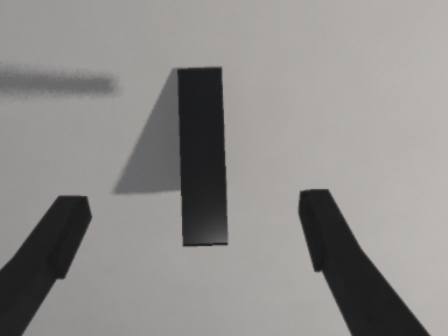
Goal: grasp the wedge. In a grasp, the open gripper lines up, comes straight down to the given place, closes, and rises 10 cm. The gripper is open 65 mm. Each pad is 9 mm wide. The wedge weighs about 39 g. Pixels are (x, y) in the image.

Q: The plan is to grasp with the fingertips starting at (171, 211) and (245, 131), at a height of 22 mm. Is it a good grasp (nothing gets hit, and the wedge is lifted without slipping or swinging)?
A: No.
